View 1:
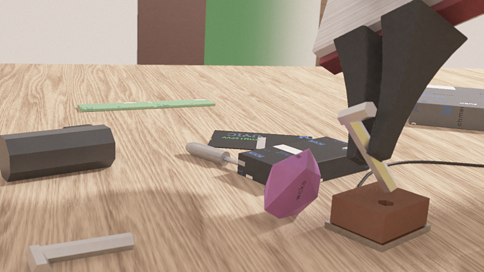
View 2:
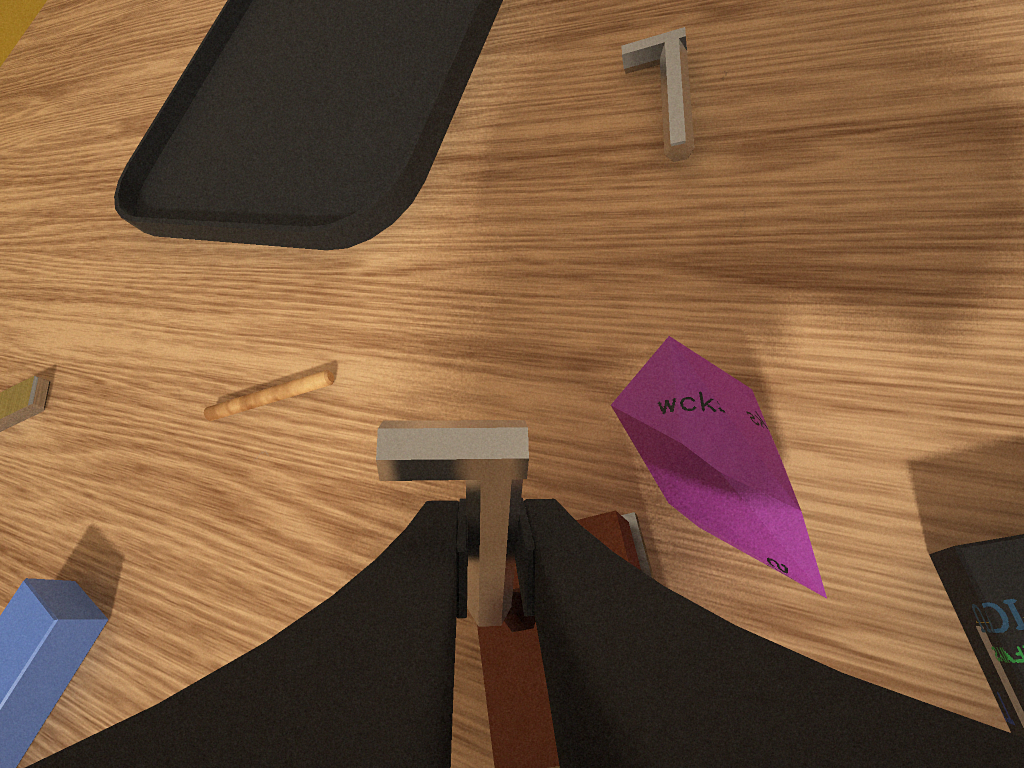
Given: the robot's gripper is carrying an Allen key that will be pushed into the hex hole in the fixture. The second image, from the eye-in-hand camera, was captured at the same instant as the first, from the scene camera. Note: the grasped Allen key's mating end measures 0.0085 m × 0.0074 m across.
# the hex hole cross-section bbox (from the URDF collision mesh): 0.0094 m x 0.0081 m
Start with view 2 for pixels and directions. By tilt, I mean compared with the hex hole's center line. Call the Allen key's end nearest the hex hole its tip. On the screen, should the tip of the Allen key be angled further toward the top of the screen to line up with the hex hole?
Yes

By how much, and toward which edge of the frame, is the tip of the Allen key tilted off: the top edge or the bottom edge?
27° toward the bottom edge

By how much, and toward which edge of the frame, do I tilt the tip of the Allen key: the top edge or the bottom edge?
27° toward the top edge

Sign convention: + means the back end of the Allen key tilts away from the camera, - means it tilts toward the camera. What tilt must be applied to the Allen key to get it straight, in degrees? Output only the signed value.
+23

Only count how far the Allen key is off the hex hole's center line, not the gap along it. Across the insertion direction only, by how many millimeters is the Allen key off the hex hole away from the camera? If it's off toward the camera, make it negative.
+3.1 mm

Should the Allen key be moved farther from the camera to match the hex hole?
No

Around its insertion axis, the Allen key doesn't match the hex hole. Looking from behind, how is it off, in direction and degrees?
Clockwise by 2°
